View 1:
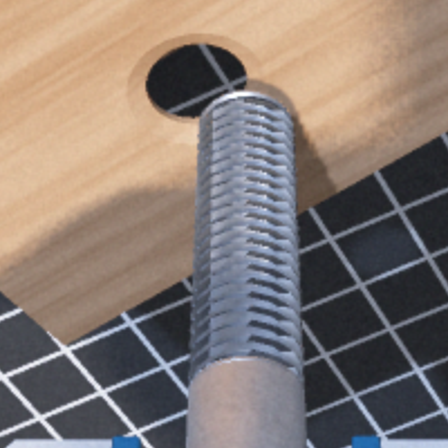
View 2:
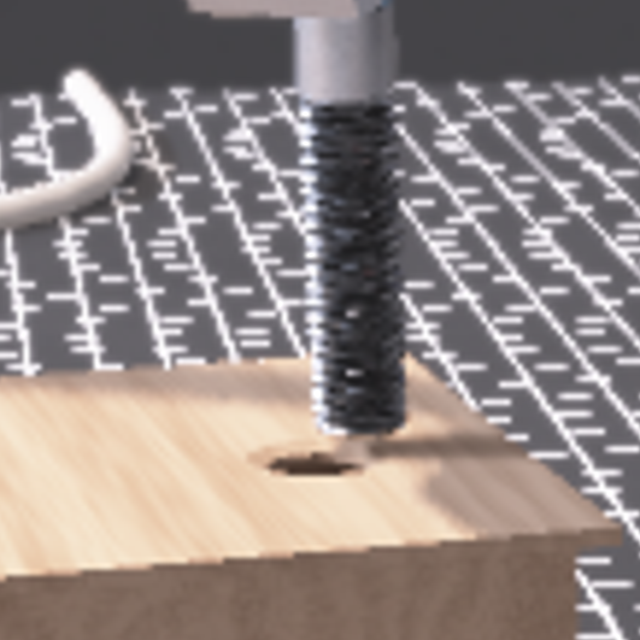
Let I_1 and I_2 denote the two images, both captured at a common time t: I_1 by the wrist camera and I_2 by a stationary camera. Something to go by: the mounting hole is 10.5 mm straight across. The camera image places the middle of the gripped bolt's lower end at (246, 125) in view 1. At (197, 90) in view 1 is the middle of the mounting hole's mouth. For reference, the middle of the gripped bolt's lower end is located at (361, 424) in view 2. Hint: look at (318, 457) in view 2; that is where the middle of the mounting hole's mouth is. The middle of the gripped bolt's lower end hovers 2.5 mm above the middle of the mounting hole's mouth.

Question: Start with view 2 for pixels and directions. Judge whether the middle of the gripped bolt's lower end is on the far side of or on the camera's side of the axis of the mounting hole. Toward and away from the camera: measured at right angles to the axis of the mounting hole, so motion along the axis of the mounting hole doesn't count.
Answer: far side

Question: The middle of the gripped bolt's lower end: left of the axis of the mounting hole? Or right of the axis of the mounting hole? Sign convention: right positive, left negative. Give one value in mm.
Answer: 4

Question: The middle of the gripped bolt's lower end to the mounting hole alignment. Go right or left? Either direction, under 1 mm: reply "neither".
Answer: left

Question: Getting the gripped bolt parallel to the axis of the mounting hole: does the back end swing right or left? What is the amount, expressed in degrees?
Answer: 2 deg right

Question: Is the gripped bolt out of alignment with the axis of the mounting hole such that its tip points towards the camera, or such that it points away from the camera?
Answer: away

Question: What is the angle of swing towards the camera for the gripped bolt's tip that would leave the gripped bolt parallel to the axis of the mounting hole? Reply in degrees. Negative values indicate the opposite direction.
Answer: 5
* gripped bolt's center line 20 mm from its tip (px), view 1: (246, 270)
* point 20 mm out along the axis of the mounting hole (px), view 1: (211, 229)
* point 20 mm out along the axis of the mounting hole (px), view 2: (315, 261)
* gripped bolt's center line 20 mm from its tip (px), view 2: (353, 233)
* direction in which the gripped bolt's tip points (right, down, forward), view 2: [0.03, 0.90, 0.44]
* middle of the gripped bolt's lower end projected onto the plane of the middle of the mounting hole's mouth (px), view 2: (361, 448)
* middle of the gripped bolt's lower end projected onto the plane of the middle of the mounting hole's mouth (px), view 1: (244, 109)

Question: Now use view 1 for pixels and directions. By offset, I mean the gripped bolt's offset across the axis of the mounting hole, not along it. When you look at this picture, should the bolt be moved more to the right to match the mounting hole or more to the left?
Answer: left

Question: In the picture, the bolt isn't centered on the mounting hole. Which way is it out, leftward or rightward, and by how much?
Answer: Rightward, 5 mm
